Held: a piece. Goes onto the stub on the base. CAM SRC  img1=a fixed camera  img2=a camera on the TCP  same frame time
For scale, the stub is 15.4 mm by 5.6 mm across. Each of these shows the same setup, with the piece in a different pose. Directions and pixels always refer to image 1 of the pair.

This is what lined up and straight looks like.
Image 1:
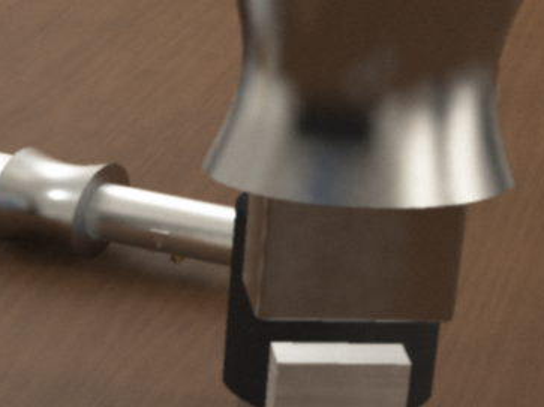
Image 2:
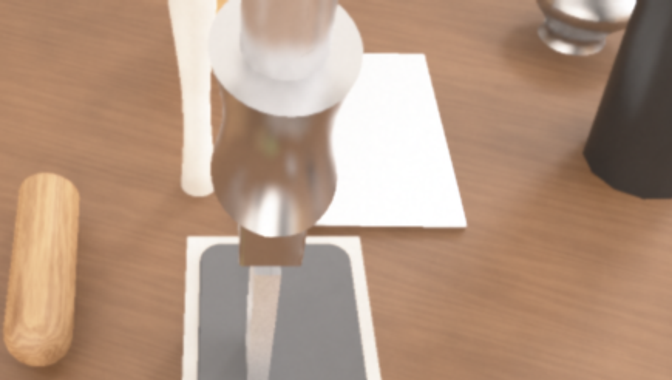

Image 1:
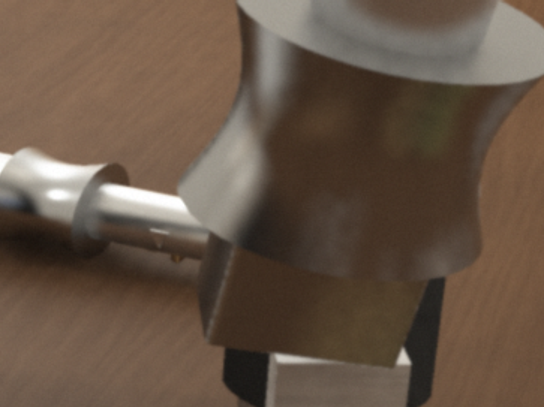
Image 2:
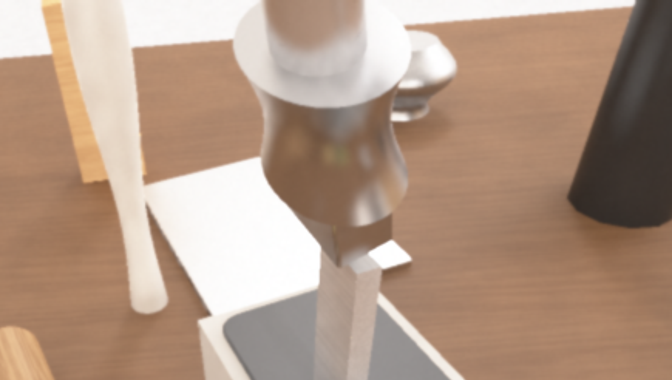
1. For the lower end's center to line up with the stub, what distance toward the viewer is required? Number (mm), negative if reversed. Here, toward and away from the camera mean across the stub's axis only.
-1.1
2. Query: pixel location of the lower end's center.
(293, 324)
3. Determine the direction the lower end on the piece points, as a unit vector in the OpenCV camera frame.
[-0.20, 0.75, 0.63]
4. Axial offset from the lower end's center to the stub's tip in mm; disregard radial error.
3.5 mm
